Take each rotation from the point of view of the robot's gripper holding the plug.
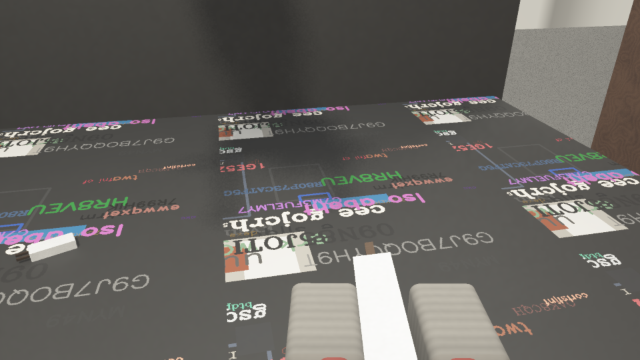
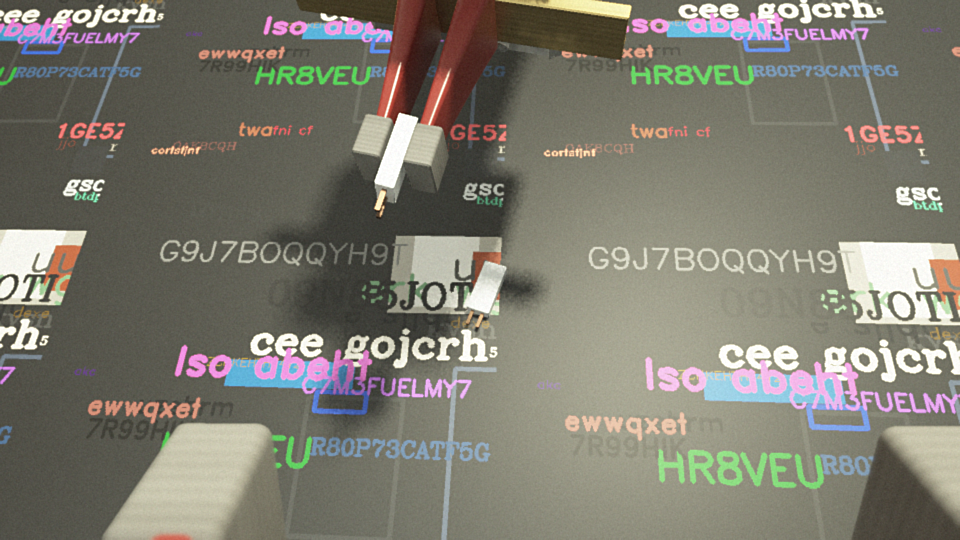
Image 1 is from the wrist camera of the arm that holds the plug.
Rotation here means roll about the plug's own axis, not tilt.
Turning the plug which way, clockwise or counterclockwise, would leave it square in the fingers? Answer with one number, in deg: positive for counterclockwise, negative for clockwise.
-8.5

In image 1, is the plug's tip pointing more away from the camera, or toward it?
away

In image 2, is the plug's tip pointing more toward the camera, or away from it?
toward
